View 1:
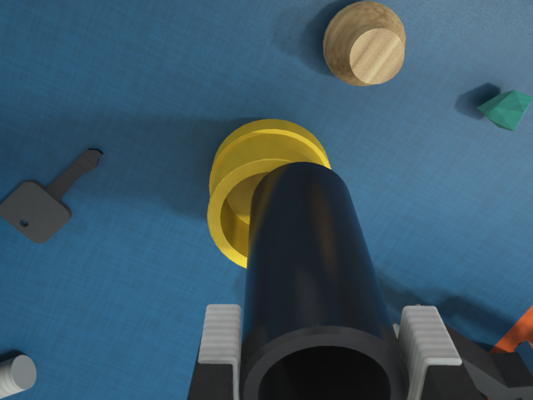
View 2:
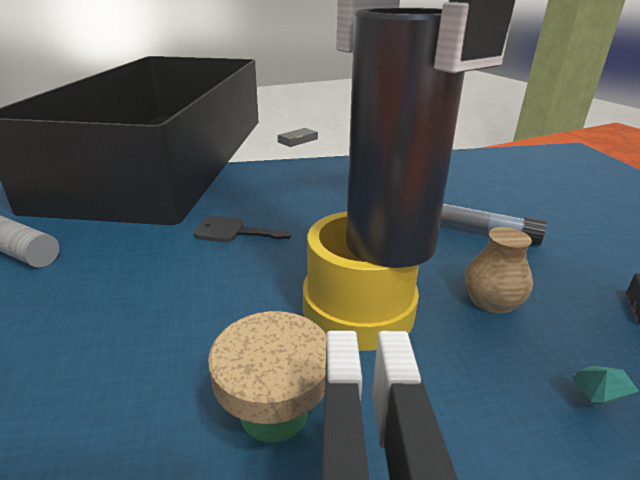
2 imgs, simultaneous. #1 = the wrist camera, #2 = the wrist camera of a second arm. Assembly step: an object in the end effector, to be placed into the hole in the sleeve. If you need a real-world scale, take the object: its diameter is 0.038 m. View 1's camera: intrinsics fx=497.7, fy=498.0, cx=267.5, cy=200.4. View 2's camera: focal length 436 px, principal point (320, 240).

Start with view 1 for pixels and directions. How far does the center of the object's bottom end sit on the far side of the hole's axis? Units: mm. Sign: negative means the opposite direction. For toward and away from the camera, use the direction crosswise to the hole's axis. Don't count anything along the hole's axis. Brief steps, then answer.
View 1: tip at (301, 208), hole at (272, 219)
View 2: tip at (390, 242), hole at (364, 236)
Let g be the gap along the axis, d the offset away from view 1's camera, and s the offset to the right in view 1
s ≈ 11.2 mm
In view 1 it looks -4.0 mm out along the axis: 0.48 g + 0.88 d - 0.05 s = -4.0
In view 2 it looks -1.6 mm out along the axis: 0.86 g - 0.39 d - 0.32 s = -1.6
Solving: g = 0.4 mm, d = -4.1 mm
So: -4.1
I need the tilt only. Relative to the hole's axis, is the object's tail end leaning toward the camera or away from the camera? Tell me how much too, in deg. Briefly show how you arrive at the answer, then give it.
If it were straight, the object would be seen about 28° from end-on
It's seen about 28° from end-on
Its tail end leans 28 - 28 = 0°
So: 0 deg
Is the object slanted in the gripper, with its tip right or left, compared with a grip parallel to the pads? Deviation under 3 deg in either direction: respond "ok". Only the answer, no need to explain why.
ok
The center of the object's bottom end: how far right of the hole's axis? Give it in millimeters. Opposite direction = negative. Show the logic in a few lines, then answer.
Tip at (301, 208), hole at (272, 219)
Gap along the axis ≈ 0.4 mm
Pushed straight in, it lands at (300, 207)
Its miss has a component of 29.5 px right
Scale that way ≈ 2.63 px/mm
Offset = 29.5 / 2.63 = 11.2 mm
So: +11.2
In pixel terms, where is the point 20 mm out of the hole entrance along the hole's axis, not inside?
(273, 247)
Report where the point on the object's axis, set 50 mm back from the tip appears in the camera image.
(311, 290)
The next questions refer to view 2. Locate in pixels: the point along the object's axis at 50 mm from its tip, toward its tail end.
(401, 126)
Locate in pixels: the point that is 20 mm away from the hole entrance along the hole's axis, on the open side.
(367, 195)
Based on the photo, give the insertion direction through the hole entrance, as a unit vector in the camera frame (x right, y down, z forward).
[-0.01, 0.86, 0.52]
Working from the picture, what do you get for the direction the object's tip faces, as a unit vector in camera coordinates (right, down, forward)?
[0.00, 0.85, 0.52]
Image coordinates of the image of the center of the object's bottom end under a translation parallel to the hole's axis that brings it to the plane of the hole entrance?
(390, 243)
